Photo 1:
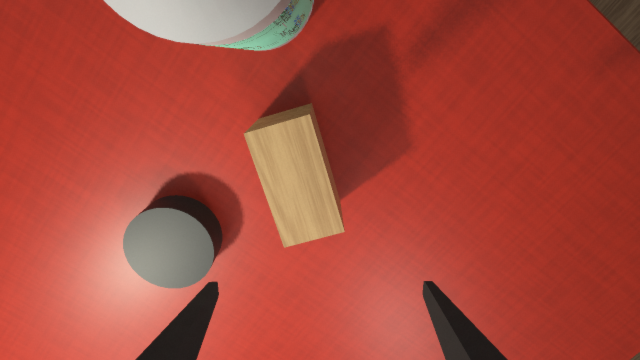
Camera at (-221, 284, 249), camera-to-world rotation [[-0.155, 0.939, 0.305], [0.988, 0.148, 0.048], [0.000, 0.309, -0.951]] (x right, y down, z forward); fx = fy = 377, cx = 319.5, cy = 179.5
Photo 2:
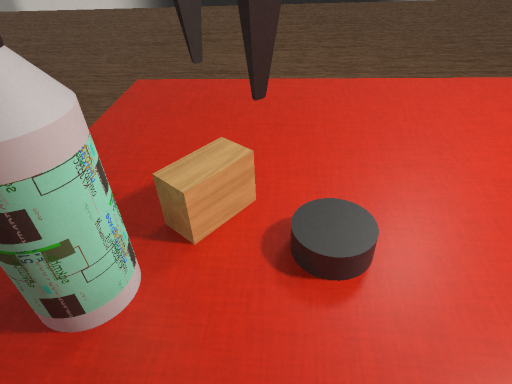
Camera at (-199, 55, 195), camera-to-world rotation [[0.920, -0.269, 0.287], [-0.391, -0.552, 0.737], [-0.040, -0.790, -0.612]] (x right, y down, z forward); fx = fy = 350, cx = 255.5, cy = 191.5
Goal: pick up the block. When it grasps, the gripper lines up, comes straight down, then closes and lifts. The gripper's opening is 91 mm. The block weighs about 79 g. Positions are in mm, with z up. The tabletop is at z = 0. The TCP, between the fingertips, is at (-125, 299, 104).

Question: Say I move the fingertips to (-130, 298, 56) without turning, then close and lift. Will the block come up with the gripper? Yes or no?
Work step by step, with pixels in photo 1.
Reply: Open fingertips: (238, 230) and (400, 230)
Their height above the table: 56 mm
Way in: clear.
Between the pads: nothing. They close 6 mm short of it.
Answer: No

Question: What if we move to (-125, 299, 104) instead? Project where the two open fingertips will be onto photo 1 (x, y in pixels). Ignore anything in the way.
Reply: (218, 287) and (422, 287)

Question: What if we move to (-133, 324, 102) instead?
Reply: (277, 276) and (480, 275)

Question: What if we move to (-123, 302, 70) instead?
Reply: (239, 254) and (410, 254)

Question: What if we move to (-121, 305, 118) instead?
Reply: (222, 316) and (441, 316)

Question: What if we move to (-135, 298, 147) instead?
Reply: (184, 335) and (460, 334)

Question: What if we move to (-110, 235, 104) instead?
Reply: (72, 296) and (275, 295)

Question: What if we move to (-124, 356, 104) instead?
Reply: (342, 306) and (543, 305)

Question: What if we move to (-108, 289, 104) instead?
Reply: (193, 316) and (392, 315)
